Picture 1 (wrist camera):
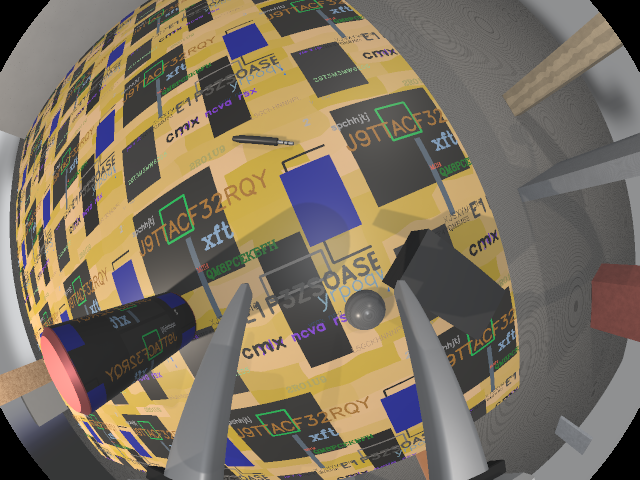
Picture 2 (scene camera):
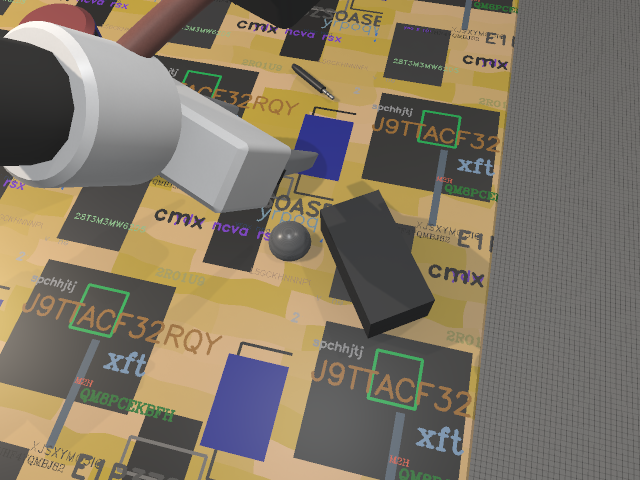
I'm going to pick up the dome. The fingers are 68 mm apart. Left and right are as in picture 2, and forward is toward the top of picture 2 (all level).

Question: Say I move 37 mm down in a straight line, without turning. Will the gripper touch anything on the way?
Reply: No.
